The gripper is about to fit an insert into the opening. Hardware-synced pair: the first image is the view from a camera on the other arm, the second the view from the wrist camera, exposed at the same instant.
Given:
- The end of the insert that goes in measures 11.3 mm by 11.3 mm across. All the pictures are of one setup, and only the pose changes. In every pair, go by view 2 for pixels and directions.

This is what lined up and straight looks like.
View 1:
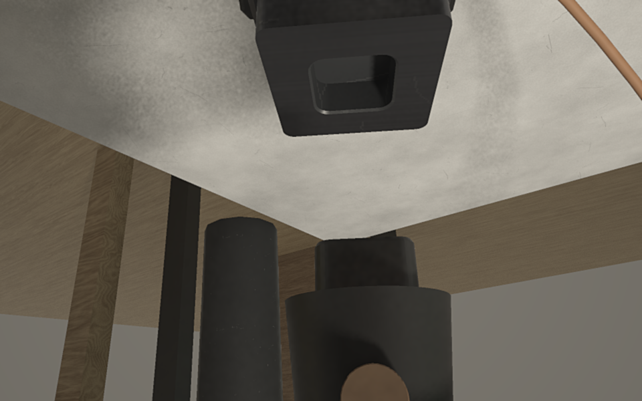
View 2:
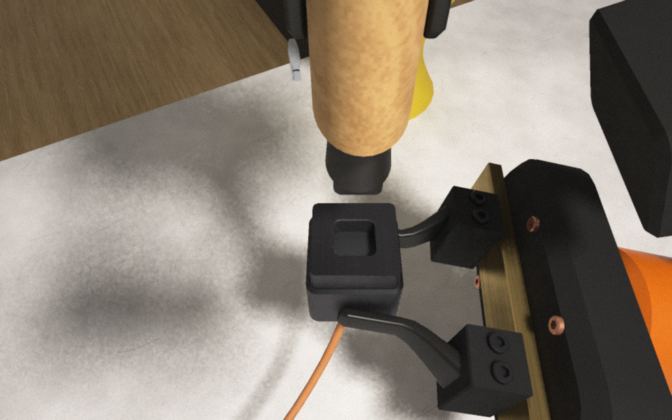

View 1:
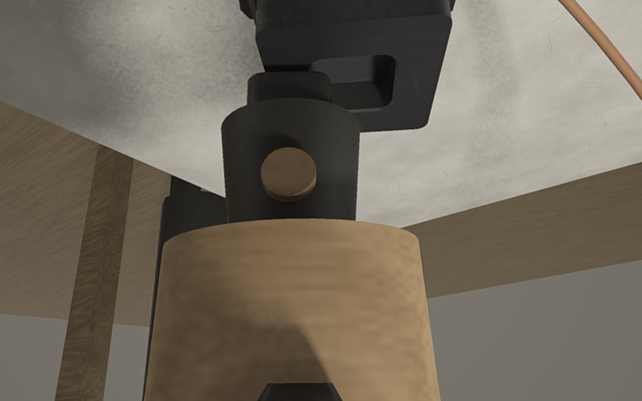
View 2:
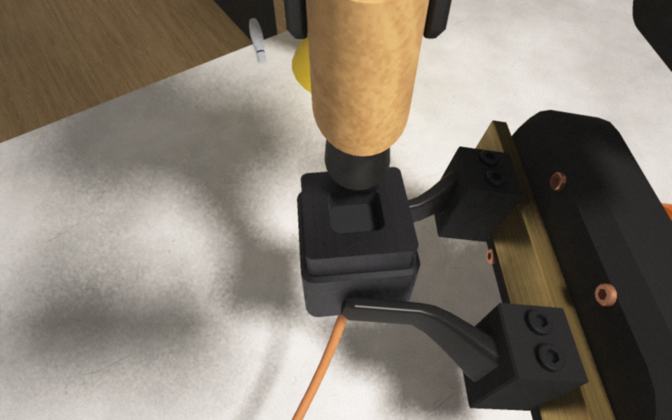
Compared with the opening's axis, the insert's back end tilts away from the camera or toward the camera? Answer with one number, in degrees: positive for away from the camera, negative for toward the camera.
-1
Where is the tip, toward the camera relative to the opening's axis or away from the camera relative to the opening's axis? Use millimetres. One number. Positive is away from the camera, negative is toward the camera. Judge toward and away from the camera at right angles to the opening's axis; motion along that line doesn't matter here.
9.1
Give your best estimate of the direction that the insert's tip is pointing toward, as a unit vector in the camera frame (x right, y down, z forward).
[0.00, 0.59, 0.81]
